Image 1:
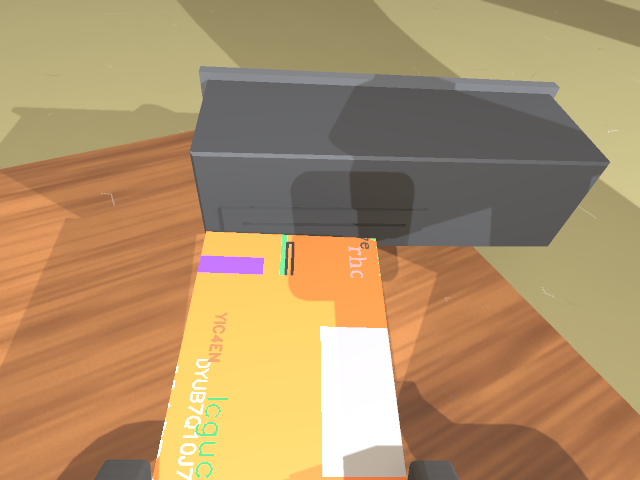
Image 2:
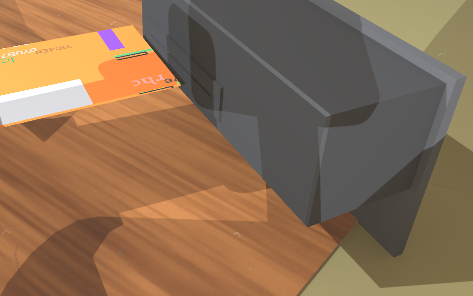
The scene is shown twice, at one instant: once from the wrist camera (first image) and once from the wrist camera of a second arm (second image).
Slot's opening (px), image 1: [325, 224]
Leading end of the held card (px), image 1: [292, 235]
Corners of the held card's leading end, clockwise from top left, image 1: [210, 231], [371, 237], [371, 239], [211, 233]
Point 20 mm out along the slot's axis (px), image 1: [331, 272]
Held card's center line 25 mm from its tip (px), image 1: [289, 303]
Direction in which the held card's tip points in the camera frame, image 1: [-0.01, -0.78, 0.63]
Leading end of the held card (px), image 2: [154, 52]
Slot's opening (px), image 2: [178, 63]
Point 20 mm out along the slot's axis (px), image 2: [129, 72]
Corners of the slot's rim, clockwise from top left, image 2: [151, 34], [210, 93], [209, 96], [152, 37]
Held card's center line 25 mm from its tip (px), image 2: [92, 65]
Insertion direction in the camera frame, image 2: [0.86, -0.24, 0.44]
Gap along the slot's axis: 5.0 mm
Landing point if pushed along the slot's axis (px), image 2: [166, 50]
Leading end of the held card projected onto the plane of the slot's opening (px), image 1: [291, 224]
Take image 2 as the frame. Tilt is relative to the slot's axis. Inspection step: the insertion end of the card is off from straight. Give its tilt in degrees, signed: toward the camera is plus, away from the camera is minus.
4.0°
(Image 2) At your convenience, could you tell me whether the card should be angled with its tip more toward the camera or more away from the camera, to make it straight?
Away
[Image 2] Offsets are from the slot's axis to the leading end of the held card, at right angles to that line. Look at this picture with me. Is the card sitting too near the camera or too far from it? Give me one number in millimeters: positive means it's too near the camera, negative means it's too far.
-9.8 mm
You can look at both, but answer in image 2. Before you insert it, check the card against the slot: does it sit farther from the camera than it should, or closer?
Farther
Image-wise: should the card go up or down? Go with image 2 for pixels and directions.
Down
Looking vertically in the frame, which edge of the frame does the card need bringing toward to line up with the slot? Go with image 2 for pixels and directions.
The bottom edge
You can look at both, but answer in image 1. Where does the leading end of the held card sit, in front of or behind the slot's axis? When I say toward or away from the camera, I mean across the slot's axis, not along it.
In front
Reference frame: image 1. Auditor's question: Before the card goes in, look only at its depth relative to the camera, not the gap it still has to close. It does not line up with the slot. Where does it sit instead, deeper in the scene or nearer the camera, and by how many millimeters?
Nearer the camera, 1.3 mm
